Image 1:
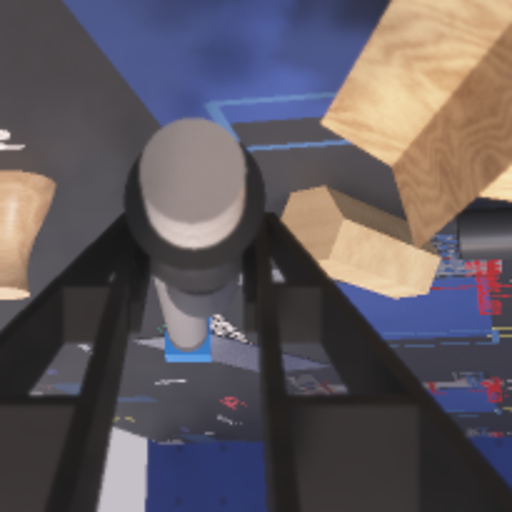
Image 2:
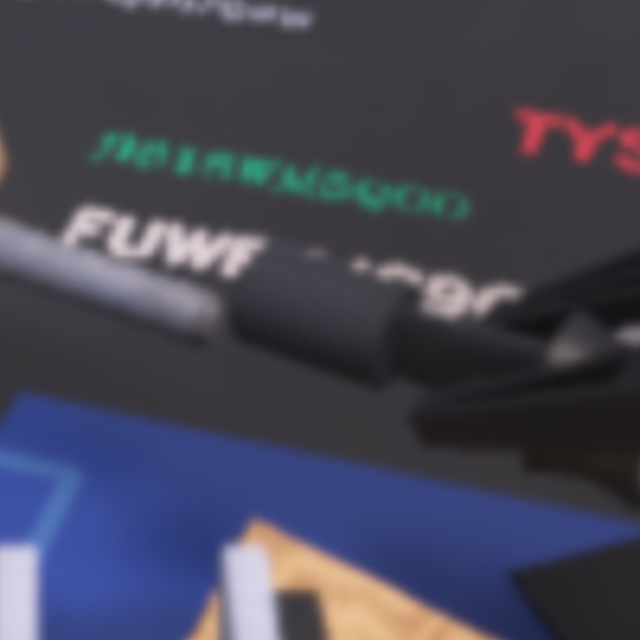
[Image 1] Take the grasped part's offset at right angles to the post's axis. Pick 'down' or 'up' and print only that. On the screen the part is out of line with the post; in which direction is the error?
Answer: down

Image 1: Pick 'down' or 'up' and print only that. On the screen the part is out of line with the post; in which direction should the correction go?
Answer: up

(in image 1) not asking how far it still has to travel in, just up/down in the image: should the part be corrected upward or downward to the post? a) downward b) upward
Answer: b

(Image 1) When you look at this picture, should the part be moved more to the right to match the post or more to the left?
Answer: left
